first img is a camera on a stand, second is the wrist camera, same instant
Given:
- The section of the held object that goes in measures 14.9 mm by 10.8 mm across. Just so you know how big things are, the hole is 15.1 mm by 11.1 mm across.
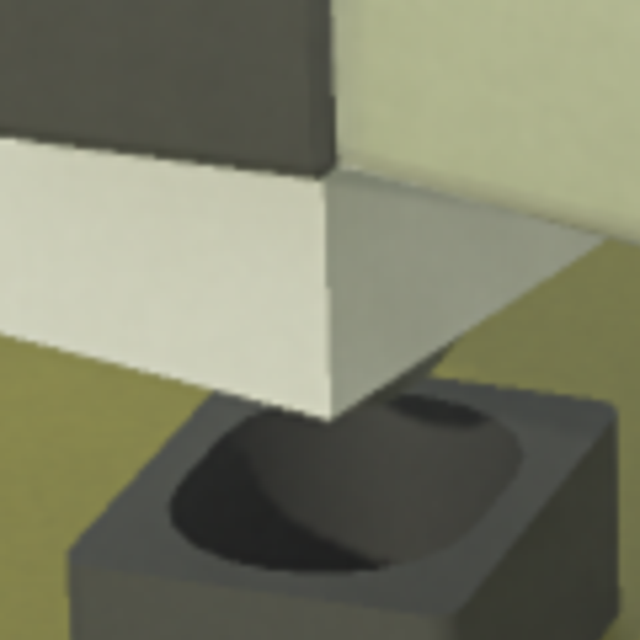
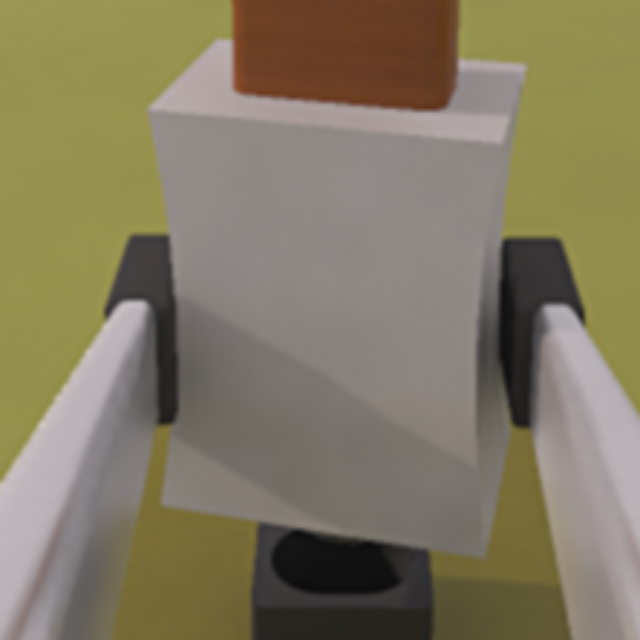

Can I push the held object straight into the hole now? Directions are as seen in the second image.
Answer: No. Turn the held object 13° counterclockwise, as seen from its top. Then guide it straight in.
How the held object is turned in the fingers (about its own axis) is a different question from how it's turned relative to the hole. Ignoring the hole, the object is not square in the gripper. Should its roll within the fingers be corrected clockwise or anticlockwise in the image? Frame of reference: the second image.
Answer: Anticlockwise
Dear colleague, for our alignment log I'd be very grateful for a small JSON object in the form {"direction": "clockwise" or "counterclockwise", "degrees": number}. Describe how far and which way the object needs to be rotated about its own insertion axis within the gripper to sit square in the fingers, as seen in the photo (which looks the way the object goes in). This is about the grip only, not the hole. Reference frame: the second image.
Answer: {"direction": "counterclockwise", "degrees": 13}
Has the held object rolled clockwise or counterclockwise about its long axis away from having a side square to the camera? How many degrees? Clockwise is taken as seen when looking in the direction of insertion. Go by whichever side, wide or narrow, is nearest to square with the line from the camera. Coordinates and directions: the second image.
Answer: clockwise, 13°
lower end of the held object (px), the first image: [346, 373]
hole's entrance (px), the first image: [347, 480]
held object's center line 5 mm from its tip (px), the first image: [341, 240]
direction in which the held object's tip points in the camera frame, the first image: [-0.03, 0.85, 0.52]
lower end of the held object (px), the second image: [342, 525]
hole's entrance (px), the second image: [342, 557]
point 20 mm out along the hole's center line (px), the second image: [343, 391]
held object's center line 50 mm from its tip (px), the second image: [345, 75]
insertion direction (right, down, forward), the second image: [0.00, 0.96, 0.27]
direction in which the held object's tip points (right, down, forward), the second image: [0.00, 0.96, 0.27]
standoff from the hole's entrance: 4 mm
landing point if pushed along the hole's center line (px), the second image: [342, 558]
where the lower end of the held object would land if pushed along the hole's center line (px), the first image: [349, 481]
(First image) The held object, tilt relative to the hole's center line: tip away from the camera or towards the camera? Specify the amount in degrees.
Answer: 0°
